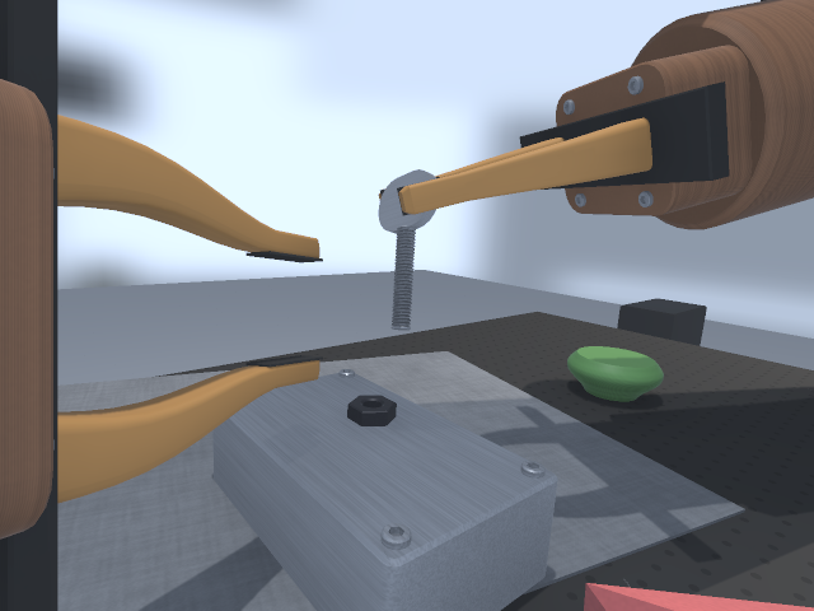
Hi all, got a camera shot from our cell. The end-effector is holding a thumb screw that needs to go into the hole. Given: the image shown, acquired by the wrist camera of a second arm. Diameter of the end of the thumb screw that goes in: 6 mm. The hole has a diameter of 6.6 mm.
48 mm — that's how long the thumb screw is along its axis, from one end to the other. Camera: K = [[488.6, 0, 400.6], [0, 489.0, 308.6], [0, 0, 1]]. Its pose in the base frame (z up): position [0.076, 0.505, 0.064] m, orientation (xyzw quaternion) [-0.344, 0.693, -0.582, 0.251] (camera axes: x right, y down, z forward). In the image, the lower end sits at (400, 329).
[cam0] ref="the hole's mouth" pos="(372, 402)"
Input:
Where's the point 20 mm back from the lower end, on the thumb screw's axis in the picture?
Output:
(404, 263)
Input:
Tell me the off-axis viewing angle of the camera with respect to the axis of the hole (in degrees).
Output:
67.7
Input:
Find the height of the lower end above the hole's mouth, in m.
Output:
0.0267
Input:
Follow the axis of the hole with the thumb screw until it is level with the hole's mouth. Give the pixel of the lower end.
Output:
(396, 413)
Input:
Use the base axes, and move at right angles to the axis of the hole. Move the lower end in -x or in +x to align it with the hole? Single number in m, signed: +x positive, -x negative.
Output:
0.0107
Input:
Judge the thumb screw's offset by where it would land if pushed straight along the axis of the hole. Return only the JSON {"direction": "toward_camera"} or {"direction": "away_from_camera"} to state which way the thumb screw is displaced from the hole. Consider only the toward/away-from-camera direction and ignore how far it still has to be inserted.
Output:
{"direction": "toward_camera"}
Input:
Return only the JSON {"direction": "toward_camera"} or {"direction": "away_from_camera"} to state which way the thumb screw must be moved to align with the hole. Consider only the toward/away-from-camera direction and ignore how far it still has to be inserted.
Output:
{"direction": "away_from_camera"}
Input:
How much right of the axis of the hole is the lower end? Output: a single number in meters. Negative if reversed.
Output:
0.0076
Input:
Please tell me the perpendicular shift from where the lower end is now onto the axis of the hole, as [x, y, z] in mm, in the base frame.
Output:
[10.7, 1.1, 0.0]
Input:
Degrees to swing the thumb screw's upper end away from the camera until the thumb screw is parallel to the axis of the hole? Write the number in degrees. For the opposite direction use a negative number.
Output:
-20.2
